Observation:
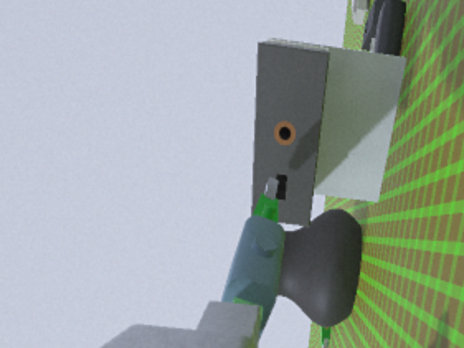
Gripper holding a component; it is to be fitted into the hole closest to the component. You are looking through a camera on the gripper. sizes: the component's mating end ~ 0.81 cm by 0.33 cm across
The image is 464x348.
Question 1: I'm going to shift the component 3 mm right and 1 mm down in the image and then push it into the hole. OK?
Not yet. Tilt the component's rear end 8 degrees up in the image, pivoting on its leading end. Turn it 16 degrees counterclockwise, as seen from its rear end. Then make that move, and guide it straight in.
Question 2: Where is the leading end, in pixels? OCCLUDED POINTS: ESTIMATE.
[270, 189]
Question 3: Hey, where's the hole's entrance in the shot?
[280, 187]
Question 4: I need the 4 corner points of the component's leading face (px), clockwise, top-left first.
[269, 177], [278, 180], [271, 200], [262, 197]
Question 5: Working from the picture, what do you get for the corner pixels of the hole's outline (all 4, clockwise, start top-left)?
[276, 173], [287, 175], [285, 200], [274, 198]
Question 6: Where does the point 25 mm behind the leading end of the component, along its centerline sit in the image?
[263, 222]
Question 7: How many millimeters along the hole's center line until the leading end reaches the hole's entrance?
Hard to tell from nearly end-on: roughly 2 to 21 mm. A look from the side would help.
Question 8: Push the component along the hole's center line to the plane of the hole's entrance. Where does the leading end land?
[271, 183]
